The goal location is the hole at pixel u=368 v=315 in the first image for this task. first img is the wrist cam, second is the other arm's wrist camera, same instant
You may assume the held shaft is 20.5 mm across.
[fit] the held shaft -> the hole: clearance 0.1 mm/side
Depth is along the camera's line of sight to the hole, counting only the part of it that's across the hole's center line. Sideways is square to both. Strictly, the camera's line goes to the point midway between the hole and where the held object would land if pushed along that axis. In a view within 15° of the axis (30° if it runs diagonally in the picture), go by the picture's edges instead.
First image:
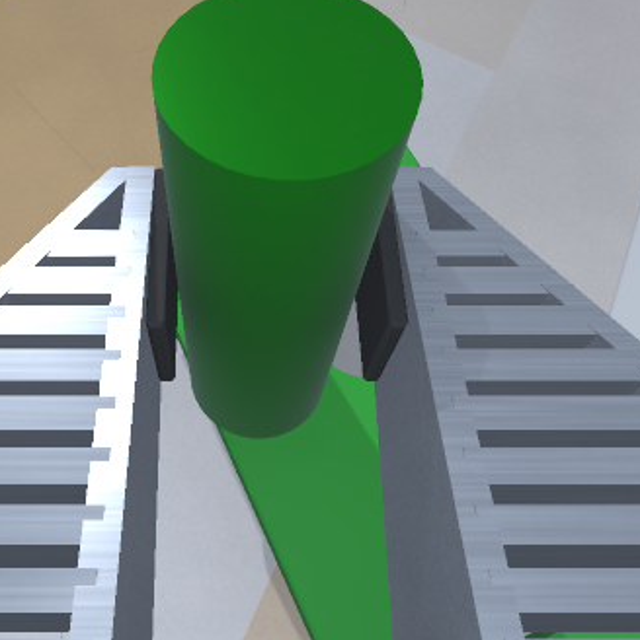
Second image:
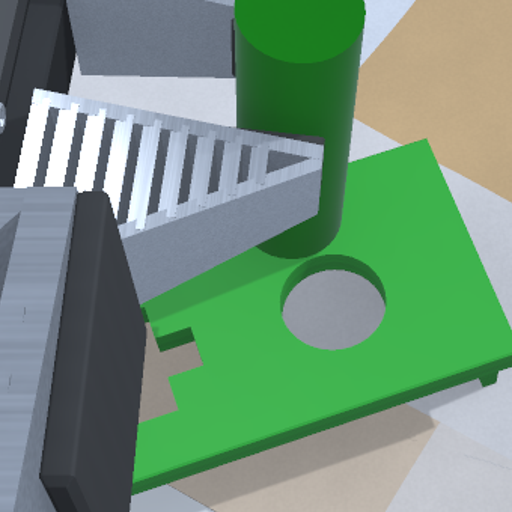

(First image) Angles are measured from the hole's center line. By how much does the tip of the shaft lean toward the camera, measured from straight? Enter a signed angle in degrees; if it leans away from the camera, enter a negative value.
5°
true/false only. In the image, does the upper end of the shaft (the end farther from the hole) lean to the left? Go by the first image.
true
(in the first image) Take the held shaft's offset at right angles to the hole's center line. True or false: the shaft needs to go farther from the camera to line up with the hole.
True
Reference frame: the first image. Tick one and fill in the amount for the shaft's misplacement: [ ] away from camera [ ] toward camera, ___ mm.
Toward camera, 16.2 mm
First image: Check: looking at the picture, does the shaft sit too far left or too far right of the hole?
Too far left
